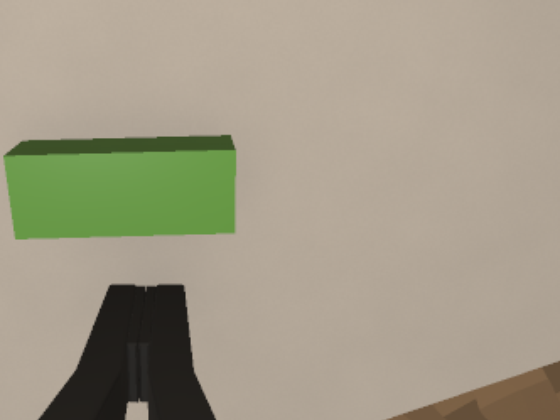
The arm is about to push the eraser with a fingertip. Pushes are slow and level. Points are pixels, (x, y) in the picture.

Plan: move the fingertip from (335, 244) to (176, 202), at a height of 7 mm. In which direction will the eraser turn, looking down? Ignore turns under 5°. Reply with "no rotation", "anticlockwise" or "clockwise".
no rotation
